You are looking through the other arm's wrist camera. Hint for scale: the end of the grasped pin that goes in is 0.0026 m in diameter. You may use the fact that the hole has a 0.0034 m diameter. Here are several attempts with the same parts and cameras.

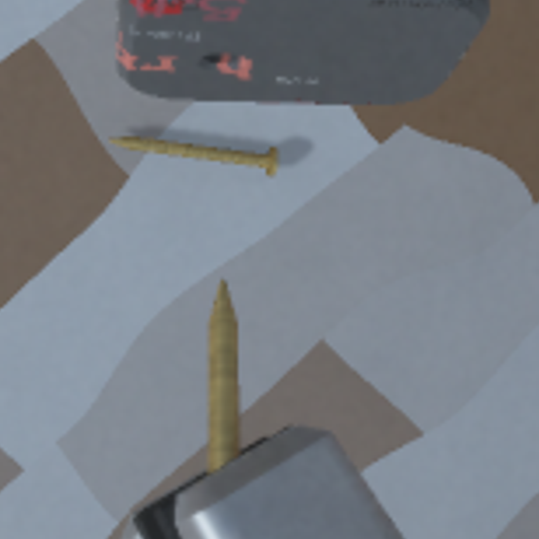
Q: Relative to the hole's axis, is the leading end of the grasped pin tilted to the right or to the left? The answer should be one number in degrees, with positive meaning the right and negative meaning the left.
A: 0.0
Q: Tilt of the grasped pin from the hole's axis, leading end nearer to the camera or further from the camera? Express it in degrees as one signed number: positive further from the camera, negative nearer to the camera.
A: 0.0
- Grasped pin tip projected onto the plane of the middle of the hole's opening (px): x=221, y=62
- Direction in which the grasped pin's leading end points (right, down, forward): [-0.04, -0.92, 0.40]

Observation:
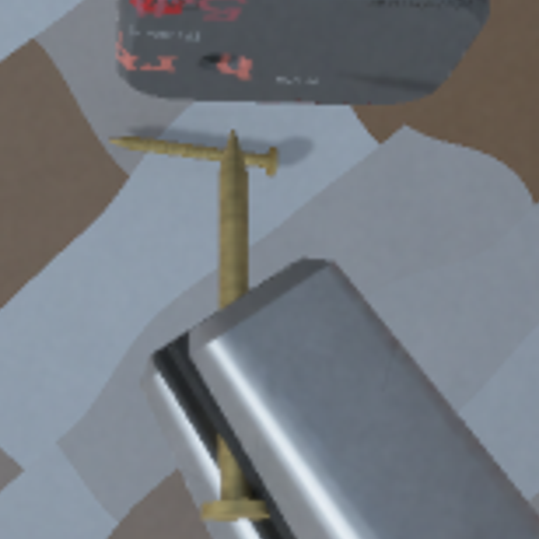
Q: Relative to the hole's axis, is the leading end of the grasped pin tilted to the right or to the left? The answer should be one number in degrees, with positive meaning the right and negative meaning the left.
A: 0.0
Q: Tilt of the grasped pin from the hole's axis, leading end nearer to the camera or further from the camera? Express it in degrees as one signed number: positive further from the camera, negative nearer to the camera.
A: 0.0
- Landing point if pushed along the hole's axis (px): x=232, y=59
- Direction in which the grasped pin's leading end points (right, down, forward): [-0.04, -0.92, 0.40]

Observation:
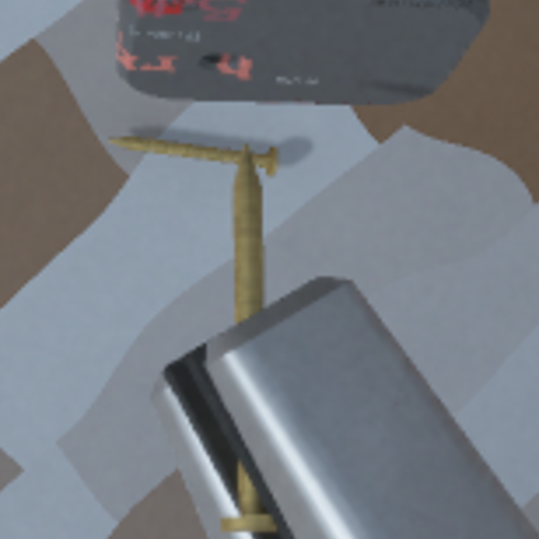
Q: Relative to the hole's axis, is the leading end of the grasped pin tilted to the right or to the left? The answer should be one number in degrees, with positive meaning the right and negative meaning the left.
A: -0.8
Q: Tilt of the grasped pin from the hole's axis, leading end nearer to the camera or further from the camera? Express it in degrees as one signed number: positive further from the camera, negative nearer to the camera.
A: -2.9
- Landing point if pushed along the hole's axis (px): x=245, y=65
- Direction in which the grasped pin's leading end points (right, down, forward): [-0.05, -0.93, 0.35]

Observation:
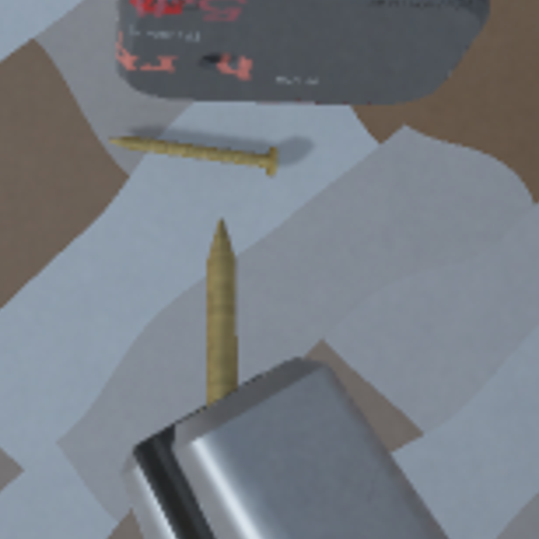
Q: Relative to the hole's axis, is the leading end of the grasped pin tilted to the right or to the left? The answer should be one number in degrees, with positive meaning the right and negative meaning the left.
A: 0.0
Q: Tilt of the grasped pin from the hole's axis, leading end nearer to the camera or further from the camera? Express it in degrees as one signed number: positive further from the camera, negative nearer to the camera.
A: 0.0
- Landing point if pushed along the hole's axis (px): x=220, y=62
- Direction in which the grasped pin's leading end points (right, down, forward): [-0.04, -0.92, 0.40]
